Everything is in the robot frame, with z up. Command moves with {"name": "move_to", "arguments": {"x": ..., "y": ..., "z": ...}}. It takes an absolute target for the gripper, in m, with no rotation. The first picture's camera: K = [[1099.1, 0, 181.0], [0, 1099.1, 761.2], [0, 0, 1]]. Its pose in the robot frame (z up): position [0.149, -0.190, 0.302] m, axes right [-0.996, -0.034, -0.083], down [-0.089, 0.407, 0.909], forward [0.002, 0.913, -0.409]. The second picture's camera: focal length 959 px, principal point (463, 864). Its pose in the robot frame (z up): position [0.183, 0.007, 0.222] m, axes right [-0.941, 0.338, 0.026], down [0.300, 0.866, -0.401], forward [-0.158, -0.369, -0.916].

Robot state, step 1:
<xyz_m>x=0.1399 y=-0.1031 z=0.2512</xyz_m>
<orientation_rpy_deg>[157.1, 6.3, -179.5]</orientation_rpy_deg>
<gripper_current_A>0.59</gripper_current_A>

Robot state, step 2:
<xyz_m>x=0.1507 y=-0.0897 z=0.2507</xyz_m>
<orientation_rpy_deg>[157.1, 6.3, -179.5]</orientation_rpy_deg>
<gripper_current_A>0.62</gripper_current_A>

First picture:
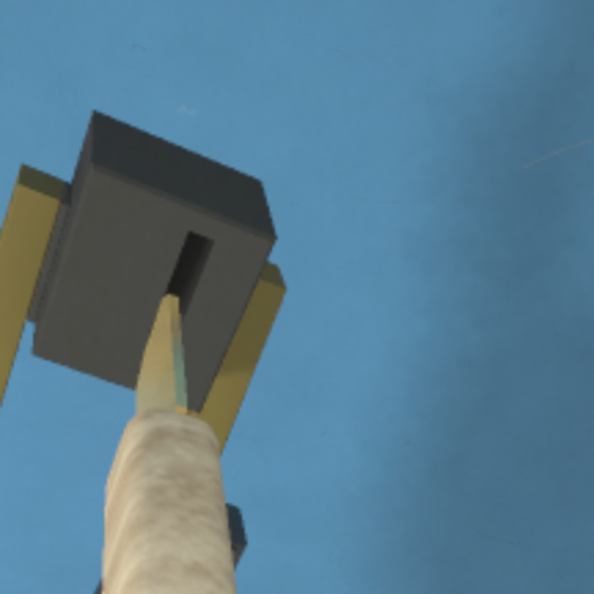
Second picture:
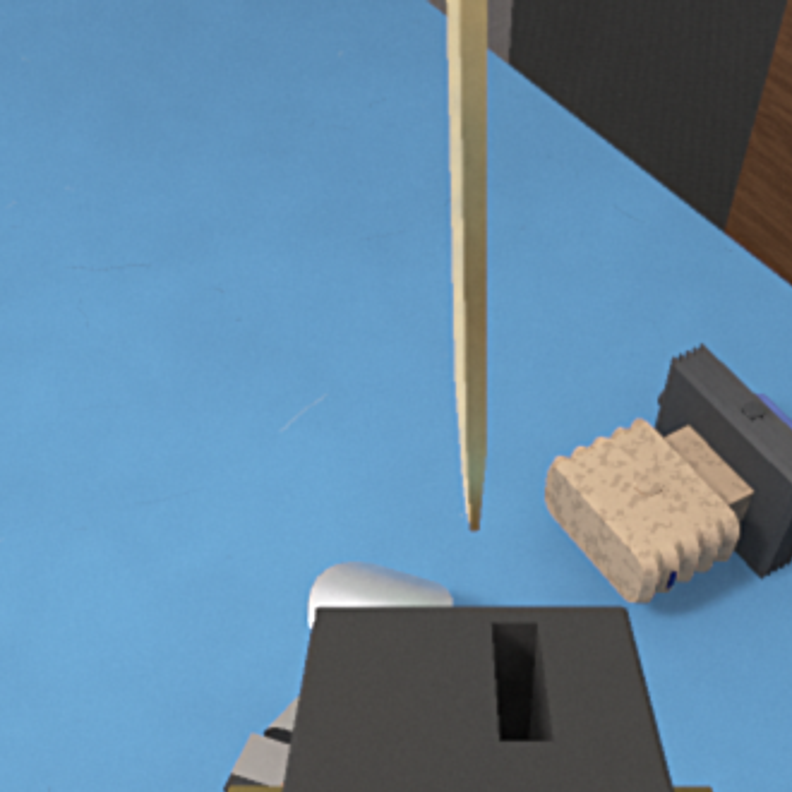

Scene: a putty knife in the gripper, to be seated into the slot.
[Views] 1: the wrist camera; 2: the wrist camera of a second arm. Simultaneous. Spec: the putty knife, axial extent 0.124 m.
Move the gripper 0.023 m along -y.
{"name": "move_to", "arguments": {"x": 0.1507, "y": -0.1127, "z": 0.2507}}
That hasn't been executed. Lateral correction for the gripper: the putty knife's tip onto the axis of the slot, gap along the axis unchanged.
{"name": "move_to", "arguments": {"x": 0.1456, "y": -0.0885, "z": 0.2505}}
